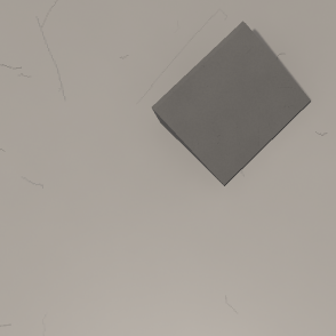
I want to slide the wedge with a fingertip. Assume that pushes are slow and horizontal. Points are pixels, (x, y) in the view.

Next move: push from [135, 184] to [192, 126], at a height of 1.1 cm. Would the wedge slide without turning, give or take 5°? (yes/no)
yes
